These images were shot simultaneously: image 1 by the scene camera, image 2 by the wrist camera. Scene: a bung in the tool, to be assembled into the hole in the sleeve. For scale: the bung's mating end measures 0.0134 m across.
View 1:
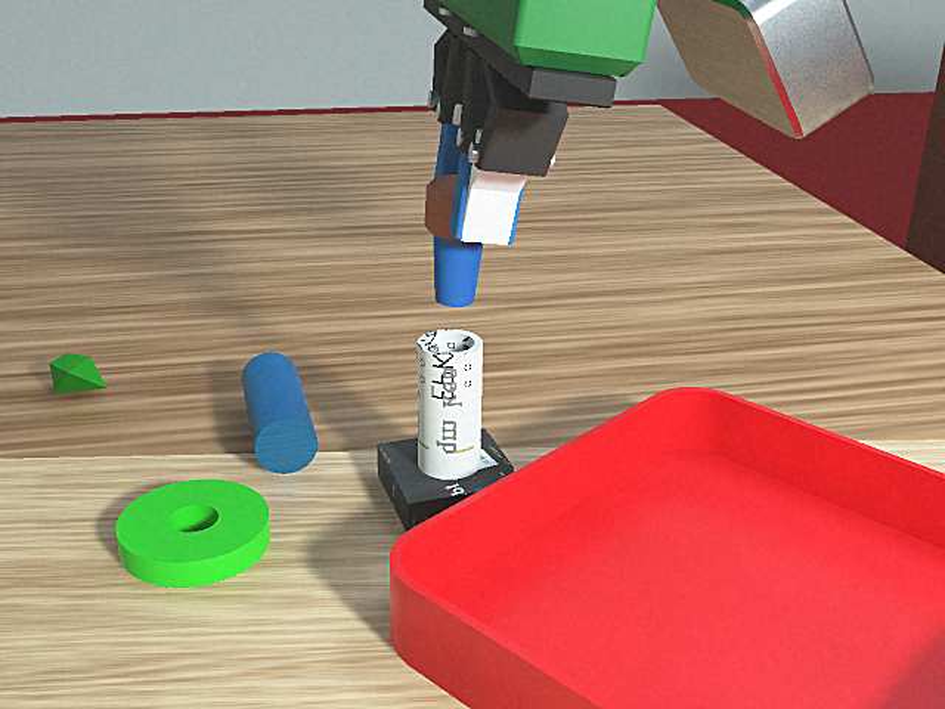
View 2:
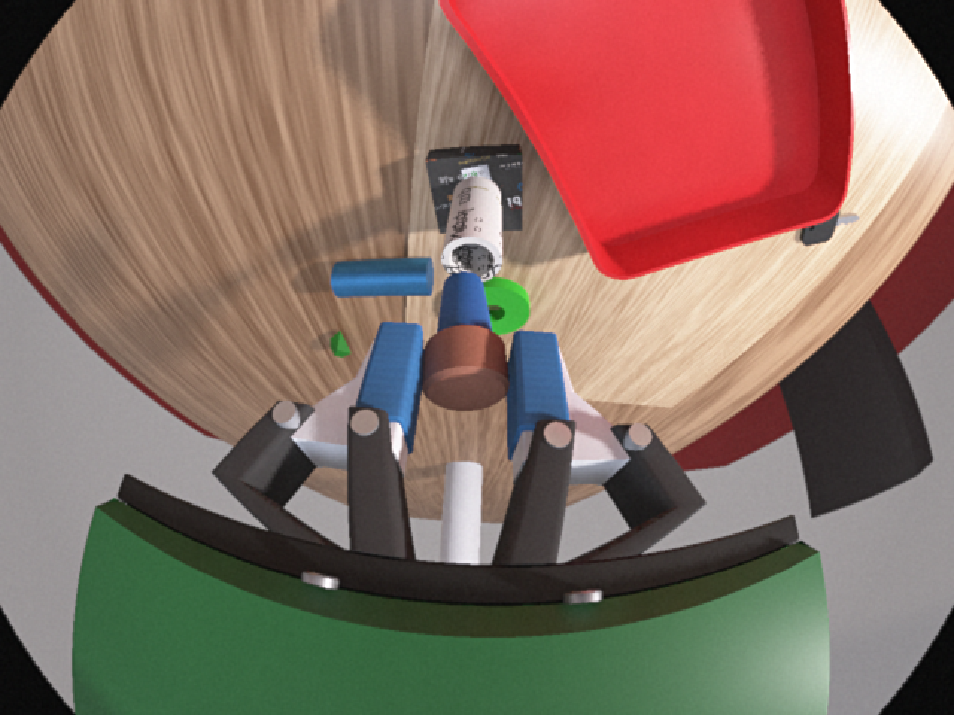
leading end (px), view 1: [454, 298]
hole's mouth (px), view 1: [450, 342]
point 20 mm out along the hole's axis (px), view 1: [450, 275]
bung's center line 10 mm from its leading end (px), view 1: [456, 265]
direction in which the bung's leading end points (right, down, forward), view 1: [-0.07, 0.87, 0.49]
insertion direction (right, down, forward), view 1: [-0.02, 0.91, 0.42]
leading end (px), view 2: [463, 286]
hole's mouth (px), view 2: [471, 261]
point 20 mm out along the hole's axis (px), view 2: [467, 311]
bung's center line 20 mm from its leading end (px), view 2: [464, 345]
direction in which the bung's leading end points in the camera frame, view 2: [-0.04, -0.82, 0.57]
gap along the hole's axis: 12.5 mm
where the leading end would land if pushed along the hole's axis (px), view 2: [466, 257]
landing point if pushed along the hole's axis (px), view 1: [454, 339]

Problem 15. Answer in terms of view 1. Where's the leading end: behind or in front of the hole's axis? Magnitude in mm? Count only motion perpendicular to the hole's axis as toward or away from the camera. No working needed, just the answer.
2.0 mm behind

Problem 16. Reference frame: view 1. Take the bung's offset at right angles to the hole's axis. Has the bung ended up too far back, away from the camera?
Yes

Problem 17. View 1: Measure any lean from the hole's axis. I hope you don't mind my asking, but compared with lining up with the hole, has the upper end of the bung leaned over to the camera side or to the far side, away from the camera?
Camera side

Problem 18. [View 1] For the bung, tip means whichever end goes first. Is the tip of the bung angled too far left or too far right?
Too far left

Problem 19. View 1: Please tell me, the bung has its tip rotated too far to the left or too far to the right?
Too far to the left.
